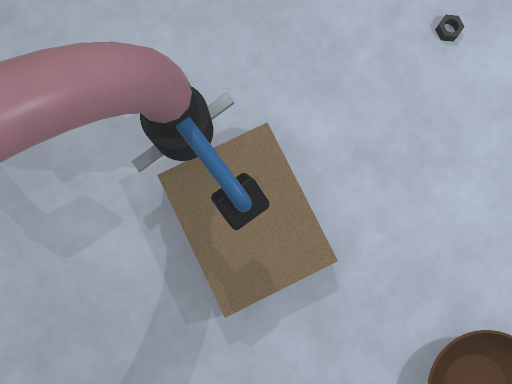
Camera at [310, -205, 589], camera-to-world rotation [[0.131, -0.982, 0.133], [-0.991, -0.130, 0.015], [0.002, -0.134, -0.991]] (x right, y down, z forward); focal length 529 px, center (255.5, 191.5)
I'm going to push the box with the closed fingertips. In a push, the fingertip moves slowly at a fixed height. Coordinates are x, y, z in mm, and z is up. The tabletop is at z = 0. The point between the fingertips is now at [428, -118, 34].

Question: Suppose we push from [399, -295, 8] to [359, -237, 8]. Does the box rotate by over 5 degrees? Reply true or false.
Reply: true
